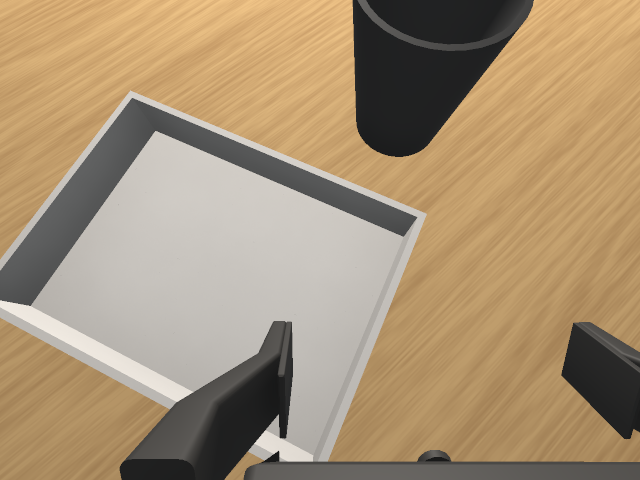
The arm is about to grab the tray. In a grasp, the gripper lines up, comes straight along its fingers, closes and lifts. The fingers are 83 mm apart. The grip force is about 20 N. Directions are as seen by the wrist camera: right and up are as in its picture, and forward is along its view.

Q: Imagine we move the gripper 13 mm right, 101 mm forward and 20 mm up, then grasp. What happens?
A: It's held firmly, and lifts cleanly.
